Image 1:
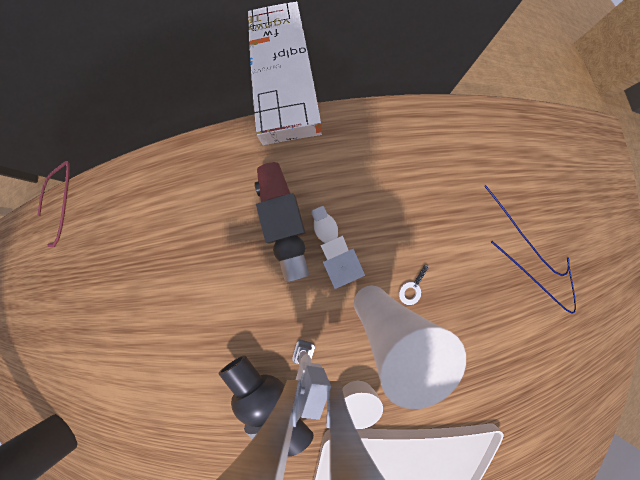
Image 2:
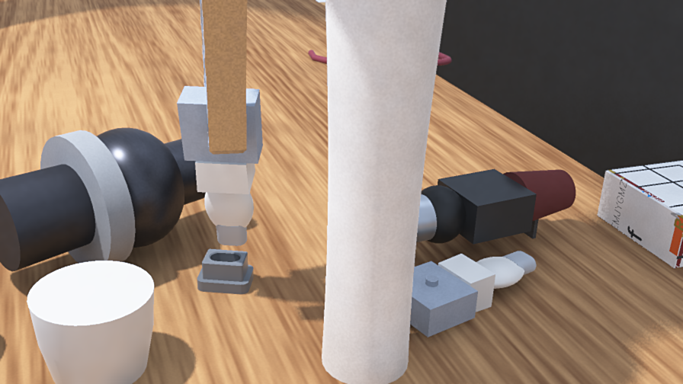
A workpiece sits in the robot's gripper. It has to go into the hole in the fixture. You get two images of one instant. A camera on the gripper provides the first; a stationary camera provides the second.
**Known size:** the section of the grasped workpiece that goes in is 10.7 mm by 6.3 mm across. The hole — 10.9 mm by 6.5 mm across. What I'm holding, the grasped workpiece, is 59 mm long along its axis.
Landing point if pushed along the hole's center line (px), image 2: x=233, y=257
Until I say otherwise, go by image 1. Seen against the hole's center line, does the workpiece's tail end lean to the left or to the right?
Right
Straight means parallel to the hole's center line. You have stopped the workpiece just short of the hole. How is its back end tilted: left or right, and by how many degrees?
Right, 12°
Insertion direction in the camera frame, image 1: [0.02, 0.03, 1.00]
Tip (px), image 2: x=232, y=240
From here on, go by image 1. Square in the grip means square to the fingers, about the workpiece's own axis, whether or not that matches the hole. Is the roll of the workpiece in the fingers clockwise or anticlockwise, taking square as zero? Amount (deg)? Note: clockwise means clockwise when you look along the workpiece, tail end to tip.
15° clockwise
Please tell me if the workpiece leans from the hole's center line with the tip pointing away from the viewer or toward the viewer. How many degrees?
1° toward
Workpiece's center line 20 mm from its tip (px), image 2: x=228, y=195
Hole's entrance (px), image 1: x=302, y=356
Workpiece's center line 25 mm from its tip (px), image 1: x=307, y=373
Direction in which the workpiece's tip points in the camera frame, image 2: [-0.01, 0.80, 0.60]
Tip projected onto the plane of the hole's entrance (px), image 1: x=303, y=353
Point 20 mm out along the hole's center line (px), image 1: x=300, y=367
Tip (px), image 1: x=302, y=356
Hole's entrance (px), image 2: x=225, y=256
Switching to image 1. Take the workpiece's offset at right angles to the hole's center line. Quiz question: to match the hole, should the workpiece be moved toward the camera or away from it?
Away from it
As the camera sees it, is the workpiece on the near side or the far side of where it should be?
the near side
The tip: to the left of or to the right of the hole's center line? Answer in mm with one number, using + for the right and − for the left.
0
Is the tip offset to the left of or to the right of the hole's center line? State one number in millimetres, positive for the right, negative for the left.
0
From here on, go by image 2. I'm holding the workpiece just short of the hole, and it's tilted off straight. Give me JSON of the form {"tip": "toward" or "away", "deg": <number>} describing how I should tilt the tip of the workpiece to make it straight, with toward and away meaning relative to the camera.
{"tip": "toward", "deg": 12}
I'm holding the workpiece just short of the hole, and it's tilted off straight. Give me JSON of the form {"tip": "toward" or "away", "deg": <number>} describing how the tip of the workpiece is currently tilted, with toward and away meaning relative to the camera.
{"tip": "away", "deg": 12}
